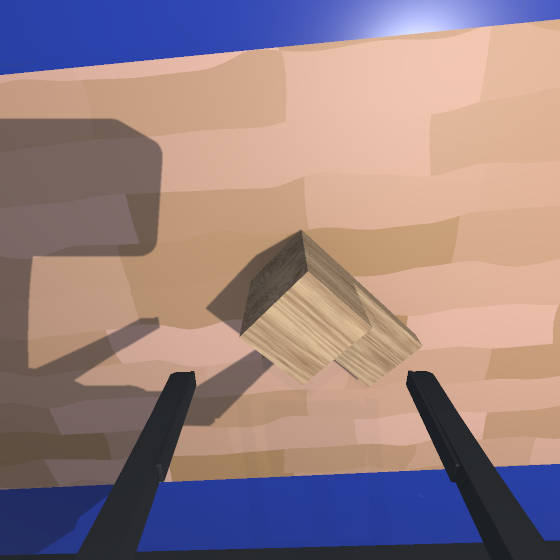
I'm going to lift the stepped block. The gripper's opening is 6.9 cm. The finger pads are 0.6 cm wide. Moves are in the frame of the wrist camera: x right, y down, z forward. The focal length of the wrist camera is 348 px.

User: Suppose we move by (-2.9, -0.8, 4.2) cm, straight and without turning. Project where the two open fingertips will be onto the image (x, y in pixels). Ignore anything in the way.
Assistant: (155, 333) and (308, 332)

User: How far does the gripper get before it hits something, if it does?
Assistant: About 2.9 cm

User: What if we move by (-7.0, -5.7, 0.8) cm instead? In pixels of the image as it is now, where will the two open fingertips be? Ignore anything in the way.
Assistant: (0, 207) and (196, 205)

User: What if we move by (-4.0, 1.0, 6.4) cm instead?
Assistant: (149, 362) and (283, 362)
